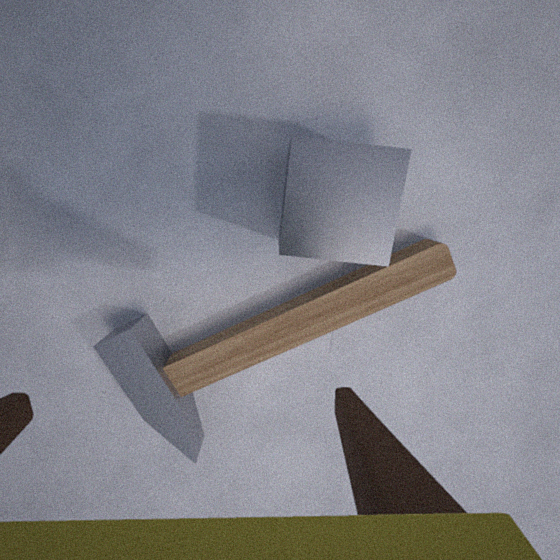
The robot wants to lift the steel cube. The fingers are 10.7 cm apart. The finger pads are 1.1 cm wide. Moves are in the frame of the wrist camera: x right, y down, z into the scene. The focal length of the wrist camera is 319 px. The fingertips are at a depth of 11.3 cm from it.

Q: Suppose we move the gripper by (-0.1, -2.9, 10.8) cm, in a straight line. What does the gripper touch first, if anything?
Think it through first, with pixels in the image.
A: Path of the gripper's tip: (183, 402) to (229, 301)
Height above the table: 10.1 cm to -1.2 cm
After 7.6 cm, a finger hits the hammer at (127, 330).
Answer: The hammer
